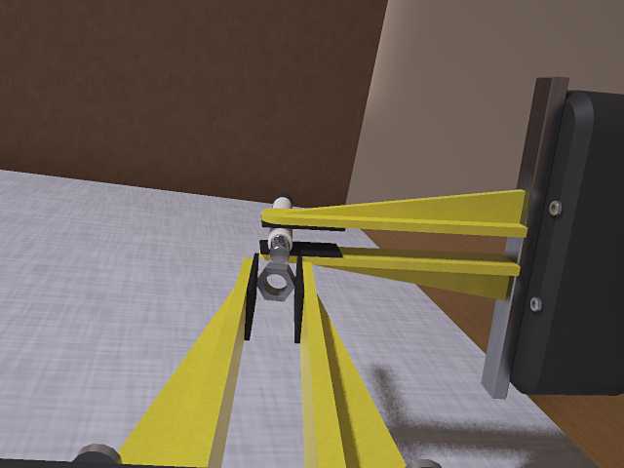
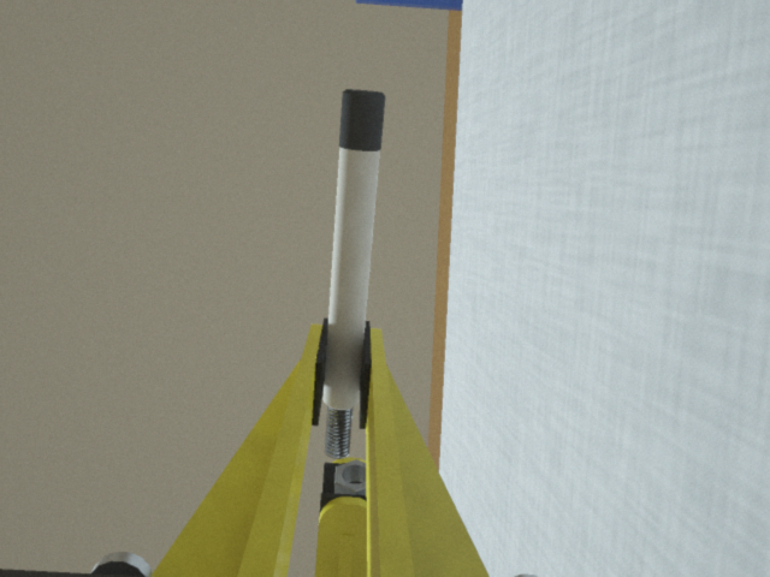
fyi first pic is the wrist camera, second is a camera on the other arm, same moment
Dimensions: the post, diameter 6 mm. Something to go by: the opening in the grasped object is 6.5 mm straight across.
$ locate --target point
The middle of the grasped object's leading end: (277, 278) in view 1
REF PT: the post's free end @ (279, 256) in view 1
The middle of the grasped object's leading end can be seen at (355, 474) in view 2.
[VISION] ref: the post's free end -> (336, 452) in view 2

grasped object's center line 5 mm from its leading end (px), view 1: (275, 285)
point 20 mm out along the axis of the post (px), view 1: (278, 279)
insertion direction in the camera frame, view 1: [-0.03, -0.26, 0.97]
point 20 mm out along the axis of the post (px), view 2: (331, 523)
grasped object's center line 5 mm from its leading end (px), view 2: (355, 490)
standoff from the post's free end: 5.6 mm
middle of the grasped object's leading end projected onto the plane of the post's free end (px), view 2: (357, 453)
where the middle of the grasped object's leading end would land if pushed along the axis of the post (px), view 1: (278, 271)
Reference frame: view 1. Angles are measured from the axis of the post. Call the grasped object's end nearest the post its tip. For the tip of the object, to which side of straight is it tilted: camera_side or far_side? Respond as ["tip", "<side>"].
["tip", "camera_side"]
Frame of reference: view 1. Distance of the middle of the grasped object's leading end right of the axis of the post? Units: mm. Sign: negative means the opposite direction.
0.0
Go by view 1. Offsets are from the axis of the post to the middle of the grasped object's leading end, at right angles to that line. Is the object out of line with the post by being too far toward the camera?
No
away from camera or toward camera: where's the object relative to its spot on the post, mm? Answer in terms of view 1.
away from camera, 4.8 mm
